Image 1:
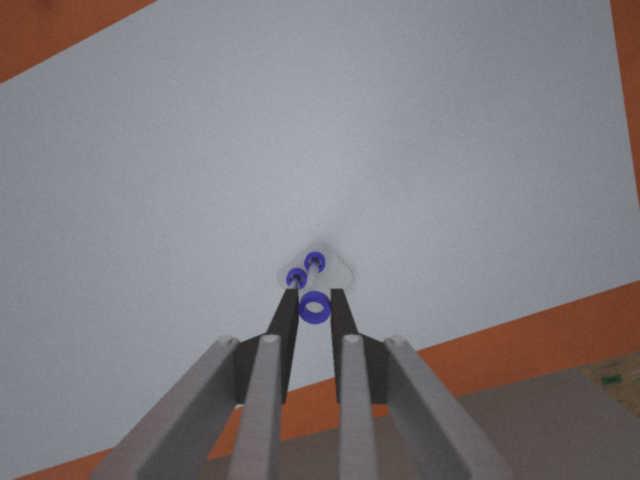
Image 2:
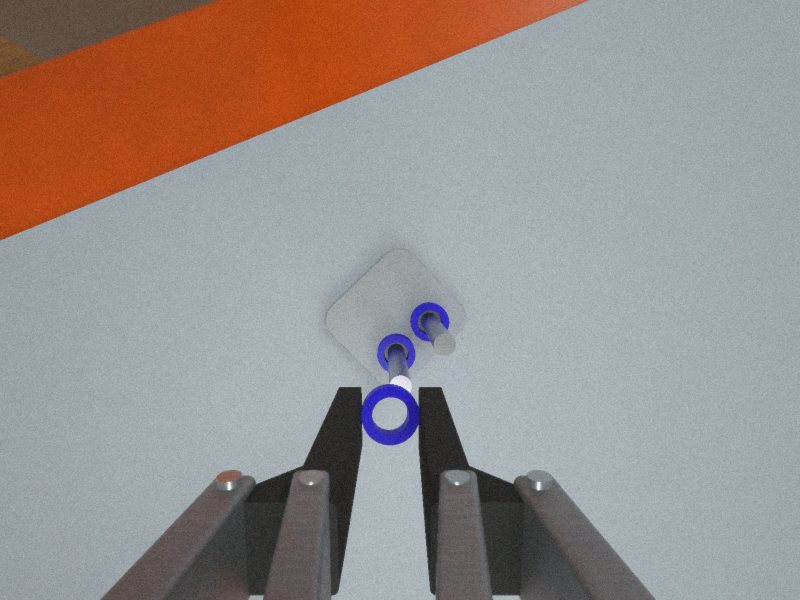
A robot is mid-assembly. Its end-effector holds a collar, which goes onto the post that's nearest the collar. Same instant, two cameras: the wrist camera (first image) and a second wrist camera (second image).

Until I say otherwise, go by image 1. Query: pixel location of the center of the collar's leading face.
[315, 304]
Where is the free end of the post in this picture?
[310, 293]
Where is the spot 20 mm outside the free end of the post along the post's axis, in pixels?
[307, 309]
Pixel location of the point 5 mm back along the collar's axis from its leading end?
[314, 309]
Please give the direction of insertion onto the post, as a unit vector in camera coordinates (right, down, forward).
[0.03, -0.25, 0.97]
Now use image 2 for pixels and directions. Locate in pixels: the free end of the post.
[400, 386]
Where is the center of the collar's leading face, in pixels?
[389, 411]
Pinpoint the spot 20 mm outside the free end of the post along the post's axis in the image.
[402, 403]
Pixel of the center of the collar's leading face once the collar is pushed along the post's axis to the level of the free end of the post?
[388, 394]
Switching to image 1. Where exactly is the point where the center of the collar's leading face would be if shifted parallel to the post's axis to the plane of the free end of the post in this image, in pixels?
[316, 289]
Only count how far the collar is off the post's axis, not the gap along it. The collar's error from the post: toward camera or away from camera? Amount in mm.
Toward camera, 3.3 mm.
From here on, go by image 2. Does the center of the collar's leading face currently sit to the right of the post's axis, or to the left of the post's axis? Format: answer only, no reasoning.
Left
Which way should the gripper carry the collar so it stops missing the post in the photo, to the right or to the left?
It should carry it to the right.
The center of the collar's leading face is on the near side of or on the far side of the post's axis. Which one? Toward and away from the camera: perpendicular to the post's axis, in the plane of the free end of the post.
Far side
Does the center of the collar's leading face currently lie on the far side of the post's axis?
Yes
